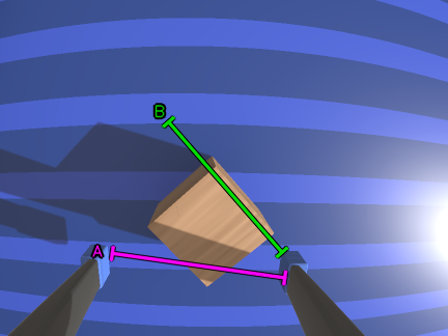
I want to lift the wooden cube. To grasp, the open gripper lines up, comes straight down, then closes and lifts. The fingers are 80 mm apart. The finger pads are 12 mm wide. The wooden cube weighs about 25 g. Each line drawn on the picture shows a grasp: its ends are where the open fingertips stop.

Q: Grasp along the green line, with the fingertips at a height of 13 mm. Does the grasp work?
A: Yes.
